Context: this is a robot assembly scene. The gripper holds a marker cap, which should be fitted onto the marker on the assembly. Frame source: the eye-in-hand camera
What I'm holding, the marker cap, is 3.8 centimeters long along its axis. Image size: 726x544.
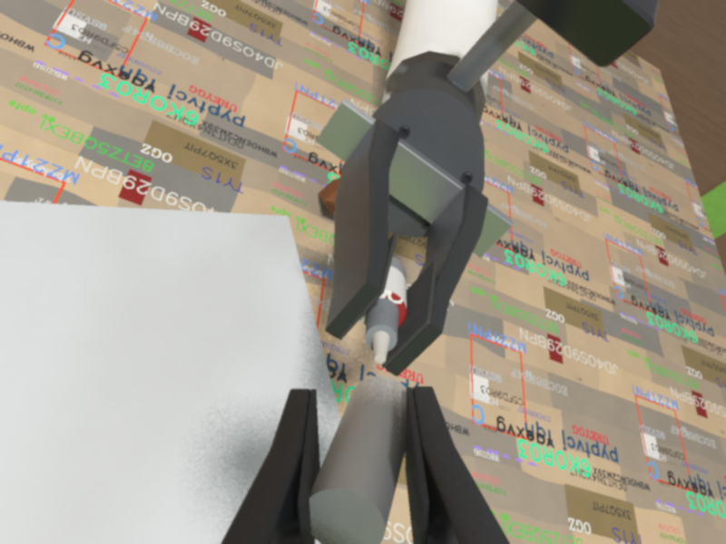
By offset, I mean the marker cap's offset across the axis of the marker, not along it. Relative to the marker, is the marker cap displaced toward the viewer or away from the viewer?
Toward the viewer

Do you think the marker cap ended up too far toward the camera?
Yes

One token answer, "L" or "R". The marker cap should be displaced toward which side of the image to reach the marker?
L

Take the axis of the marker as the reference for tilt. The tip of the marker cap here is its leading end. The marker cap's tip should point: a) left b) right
a
